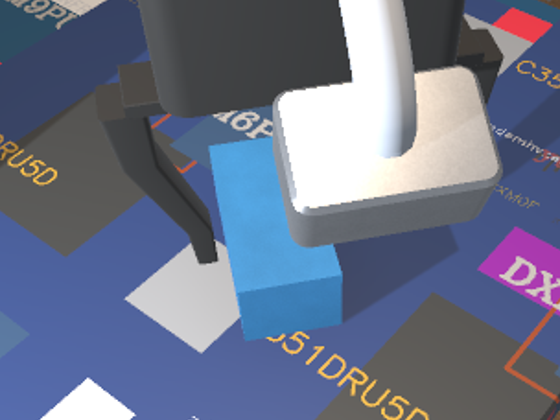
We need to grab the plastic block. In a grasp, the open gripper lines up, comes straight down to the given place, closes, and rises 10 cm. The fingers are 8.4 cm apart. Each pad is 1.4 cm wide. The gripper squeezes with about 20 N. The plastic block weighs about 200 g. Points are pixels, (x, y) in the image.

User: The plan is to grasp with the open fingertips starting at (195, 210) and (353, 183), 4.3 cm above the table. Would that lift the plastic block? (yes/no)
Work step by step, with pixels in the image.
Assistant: Way in: clear.
Between the pads: nothing. They close 0.3 cm short of it.
Answer: no
